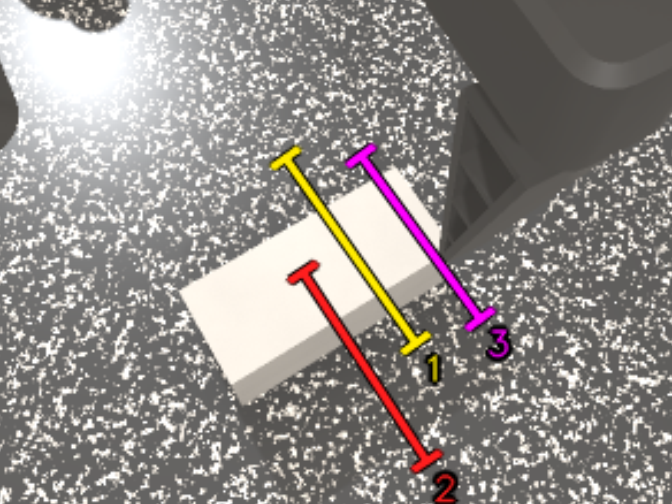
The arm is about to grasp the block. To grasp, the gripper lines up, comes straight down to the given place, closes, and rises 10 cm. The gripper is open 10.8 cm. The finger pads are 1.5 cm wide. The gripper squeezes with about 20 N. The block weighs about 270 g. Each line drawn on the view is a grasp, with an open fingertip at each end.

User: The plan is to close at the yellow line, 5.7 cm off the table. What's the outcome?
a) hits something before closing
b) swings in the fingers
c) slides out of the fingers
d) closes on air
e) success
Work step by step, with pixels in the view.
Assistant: Open fingertips: [285, 158] and [415, 343]
Way in: clear.
Between the pads: nothing. They close 0.6 cm short of it.
Answer: d
